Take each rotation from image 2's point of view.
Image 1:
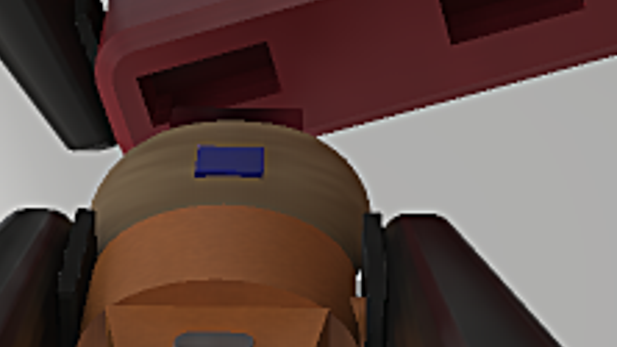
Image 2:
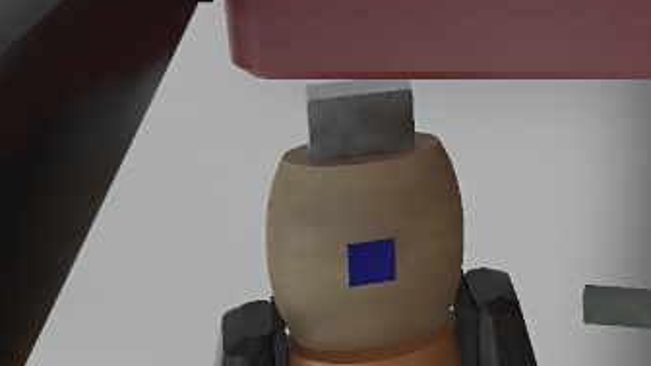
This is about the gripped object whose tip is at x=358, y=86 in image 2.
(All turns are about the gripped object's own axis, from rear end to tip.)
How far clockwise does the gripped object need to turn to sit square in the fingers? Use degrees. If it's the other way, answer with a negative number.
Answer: 0

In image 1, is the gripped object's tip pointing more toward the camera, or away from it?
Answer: away
